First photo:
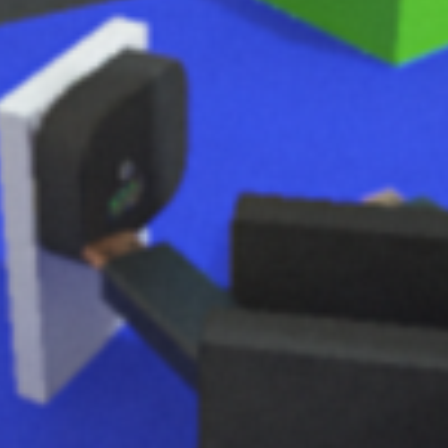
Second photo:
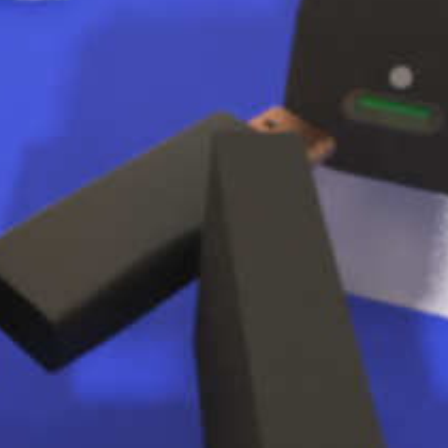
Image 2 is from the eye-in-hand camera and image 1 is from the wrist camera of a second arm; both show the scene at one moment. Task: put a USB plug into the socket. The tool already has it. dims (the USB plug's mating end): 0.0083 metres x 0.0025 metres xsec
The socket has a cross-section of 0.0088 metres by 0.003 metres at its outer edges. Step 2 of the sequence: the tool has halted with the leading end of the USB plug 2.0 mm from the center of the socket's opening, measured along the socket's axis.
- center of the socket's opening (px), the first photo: (125, 197)
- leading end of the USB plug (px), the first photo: (109, 244)
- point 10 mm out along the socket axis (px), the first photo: (187, 216)
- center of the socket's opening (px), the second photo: (392, 112)
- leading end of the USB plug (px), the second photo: (303, 130)
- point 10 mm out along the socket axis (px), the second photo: (380, 174)
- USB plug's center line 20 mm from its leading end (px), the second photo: (160, 219)
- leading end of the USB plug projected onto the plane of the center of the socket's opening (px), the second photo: (307, 118)
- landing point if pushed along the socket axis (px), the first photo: (96, 240)
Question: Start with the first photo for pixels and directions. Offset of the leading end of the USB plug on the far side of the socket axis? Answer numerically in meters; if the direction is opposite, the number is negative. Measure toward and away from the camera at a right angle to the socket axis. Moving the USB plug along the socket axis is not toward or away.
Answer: -0.005
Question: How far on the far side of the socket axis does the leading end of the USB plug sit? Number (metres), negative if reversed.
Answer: -0.005
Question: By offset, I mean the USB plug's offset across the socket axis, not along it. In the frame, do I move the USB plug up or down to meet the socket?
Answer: up
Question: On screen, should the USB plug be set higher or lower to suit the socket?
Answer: higher
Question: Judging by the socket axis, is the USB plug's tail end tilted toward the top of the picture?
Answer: no
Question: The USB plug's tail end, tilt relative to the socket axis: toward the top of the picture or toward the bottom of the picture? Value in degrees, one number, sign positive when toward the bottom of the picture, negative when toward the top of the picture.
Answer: +17
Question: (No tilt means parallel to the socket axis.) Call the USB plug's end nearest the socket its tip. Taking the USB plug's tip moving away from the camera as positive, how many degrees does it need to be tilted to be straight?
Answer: -24°
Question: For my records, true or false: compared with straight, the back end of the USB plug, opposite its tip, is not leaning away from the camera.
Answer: True
